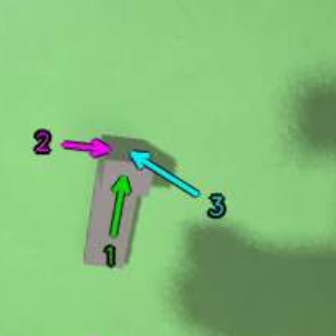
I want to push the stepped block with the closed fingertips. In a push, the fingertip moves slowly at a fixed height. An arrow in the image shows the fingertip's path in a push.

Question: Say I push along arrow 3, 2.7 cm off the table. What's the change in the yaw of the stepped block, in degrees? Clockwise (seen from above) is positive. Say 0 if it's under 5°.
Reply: -33
